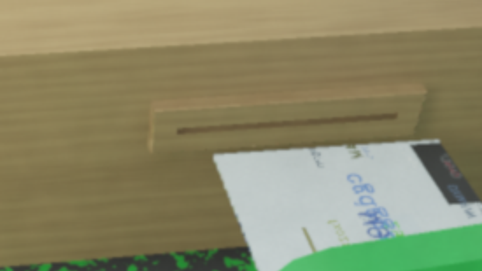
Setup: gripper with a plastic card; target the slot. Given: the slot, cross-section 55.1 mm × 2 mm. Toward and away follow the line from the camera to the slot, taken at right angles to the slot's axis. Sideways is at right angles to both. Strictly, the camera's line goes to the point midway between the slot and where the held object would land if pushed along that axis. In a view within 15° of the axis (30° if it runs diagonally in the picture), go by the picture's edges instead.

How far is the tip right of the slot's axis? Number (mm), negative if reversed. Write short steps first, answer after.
Tip at (327, 148), slot at (288, 123)
Gap along the axis ≈ 11.8 mm
Pushed straight in, it lands at (311, 115)
Its miss has a component of 24.1 px right
Scale that way ≈ 4.22 px/mm
Offset = 24.1 / 4.22 = 5.7 mm
Answer: +5.7
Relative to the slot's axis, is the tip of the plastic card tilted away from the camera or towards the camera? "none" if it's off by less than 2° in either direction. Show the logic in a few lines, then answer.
If it were straight, the plastic card would be seen about 47° from end-on
It's seen about 43° from end-on
Its tail end leans 47 - 43 = 4° towards the camera, so its tip points away from the camera
Answer: Away
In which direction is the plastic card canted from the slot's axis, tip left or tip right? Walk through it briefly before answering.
Tip at (327, 148)
20 mm back along its center line: (358, 204)
If it were straight, that would be at (356, 209)
The difference has a component of 3.1 px right
At about 4.72 px/mm, that's 3.1 / 4.72 = 0.7 mm
Its tail end leans asin(0.7 / 20) = 2° that way, so its tip points left
Answer: Left
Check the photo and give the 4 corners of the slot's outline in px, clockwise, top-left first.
(178, 128), (396, 113), (395, 119), (178, 134)
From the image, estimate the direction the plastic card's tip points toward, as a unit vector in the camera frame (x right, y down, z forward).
[-0.13, -0.57, 0.81]
